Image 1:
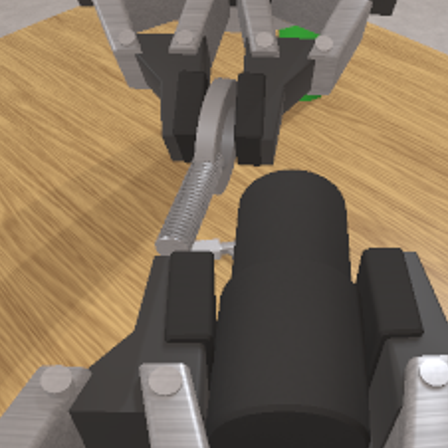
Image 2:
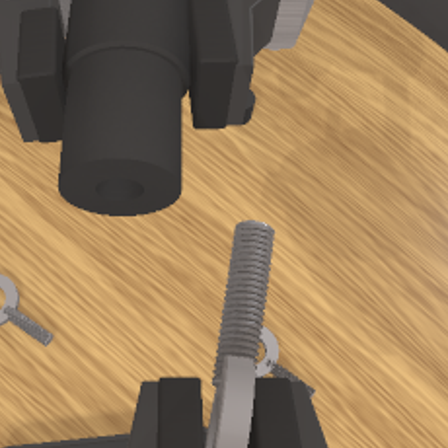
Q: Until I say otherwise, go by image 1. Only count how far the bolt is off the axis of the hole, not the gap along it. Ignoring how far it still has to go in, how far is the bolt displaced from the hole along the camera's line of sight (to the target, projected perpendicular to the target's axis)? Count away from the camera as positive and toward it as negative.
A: +16.1 mm
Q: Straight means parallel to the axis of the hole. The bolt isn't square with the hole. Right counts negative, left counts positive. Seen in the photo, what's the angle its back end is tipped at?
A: -9°
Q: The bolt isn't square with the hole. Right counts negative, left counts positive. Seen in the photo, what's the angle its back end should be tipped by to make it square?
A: 9°
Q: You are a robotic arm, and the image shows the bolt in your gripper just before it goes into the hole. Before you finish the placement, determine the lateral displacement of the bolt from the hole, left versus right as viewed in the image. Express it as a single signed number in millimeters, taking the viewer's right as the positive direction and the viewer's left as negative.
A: -23.6 mm
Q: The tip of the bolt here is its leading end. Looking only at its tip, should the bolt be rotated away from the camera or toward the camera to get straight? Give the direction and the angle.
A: Toward the camera, 2°
